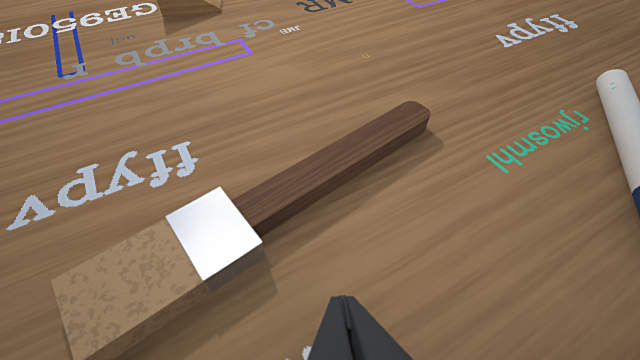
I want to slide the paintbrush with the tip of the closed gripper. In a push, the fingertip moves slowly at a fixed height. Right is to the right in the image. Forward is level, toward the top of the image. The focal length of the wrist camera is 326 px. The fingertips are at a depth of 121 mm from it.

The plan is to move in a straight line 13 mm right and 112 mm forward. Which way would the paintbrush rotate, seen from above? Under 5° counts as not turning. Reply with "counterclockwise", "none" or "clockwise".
counterclockwise
